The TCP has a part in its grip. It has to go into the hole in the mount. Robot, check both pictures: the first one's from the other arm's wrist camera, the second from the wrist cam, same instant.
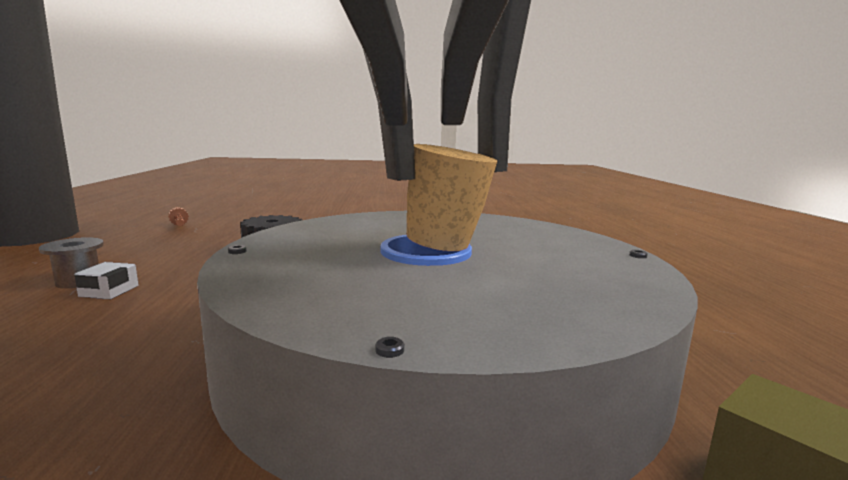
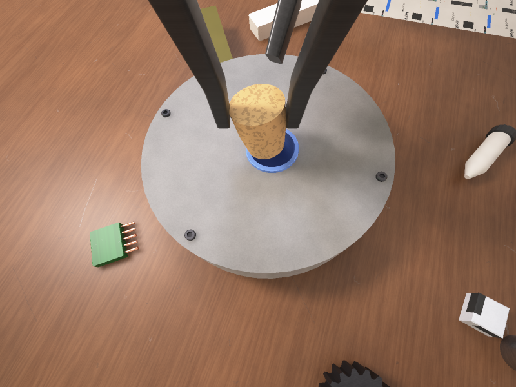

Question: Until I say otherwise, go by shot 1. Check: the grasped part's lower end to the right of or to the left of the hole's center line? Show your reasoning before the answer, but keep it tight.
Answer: Leading end at (437, 239), hole at (426, 244)
Gap along the axis ≈ 2.1 mm
Pushed straight in, it lands at (437, 244)
Its miss has a component of 10.9 px to the right
Scale that way ≈ 2.54 px/mm
Offset = 10.9 / 2.54 = 4.3 mm
=> Right

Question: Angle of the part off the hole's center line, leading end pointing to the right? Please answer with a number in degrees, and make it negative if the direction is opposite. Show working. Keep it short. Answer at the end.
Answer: Leading end at (437, 239)
30 mm back along its center line: (452, 164)
If it were straight, that would be at (440, 162)
The difference has a component of 12.5 px to the right
At about 2.67 px/mm, that's 12.5 / 2.67 = 4.7 mm
Its upper end leans asin(4.7 / 30) = 9° that way, so its leading end points to the left
=> -9

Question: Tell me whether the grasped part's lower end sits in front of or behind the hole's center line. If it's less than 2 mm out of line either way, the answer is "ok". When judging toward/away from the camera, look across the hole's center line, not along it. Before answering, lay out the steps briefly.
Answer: Shot 1: leading end at (437, 239), hole at (426, 244)
Shot 2: leading end at (265, 143), hole at (272, 147)
Let g be the gap along the axis, d the offset away from shot 1's camera, and s the offset to the right in shot 1
s ≈ 4.3 mm
In shot 1 it looks 2.2 mm out along the axis: 0.96 g + 0.27 d = 2.2
In shot 2 it looks 2.2 mm out along the axis: 0.54 g - 0.76 d + 0.35 s = 2.2
Solving: g = 2.1 mm, d = 0.6 mm
=> ok

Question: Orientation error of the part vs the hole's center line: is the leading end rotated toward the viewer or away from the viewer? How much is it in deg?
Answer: 2° away
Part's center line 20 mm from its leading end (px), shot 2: (260, 122)
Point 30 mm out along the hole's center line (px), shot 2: (271, 117)
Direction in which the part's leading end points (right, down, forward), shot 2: [0.18, 0.47, 0.86]
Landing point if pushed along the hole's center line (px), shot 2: (265, 145)
